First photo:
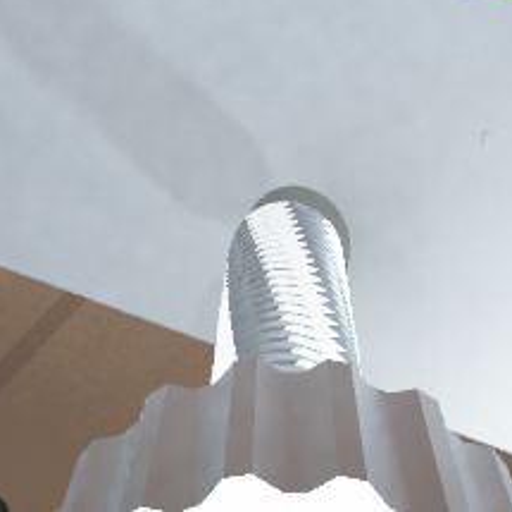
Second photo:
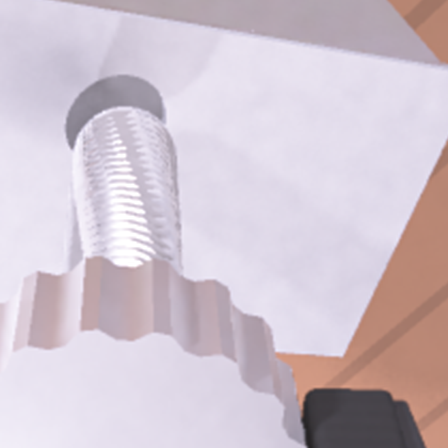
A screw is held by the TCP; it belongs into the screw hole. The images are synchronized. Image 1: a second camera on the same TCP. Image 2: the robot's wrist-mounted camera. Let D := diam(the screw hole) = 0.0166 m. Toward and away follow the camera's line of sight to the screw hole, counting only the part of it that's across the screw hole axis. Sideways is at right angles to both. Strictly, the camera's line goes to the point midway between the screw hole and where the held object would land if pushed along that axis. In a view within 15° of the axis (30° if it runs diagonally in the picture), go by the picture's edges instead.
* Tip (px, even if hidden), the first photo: (285, 255)
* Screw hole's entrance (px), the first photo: (295, 244)
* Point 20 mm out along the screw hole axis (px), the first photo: (256, 269)
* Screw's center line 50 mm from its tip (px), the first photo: (287, 443)
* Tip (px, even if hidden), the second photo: (125, 154)
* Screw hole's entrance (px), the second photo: (116, 123)
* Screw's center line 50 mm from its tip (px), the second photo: (121, 308)
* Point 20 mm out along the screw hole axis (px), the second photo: (149, 191)
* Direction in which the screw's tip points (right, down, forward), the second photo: [0.01, -0.59, 0.81]
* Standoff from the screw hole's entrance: 0.0093 m
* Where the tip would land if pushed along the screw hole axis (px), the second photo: (110, 123)
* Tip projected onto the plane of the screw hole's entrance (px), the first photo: (301, 244)
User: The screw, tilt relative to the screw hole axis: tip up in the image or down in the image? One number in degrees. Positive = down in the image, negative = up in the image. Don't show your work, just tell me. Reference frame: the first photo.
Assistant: -9
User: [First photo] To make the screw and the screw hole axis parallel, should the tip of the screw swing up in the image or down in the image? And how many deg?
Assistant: Down, 9°
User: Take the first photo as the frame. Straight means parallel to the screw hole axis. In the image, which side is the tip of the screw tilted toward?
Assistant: Left
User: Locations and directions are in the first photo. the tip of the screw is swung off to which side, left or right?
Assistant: left
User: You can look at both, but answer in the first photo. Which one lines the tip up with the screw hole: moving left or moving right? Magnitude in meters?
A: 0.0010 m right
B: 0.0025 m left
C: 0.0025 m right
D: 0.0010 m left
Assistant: D
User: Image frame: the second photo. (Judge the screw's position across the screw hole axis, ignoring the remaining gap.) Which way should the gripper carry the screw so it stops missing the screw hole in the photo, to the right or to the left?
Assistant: It should carry it to the right.
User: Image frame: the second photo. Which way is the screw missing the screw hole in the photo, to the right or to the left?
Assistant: It's missing it to the left.
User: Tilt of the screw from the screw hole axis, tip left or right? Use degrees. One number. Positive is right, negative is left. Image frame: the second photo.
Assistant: 10
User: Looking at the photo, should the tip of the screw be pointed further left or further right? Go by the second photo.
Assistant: It should be pointed further left.
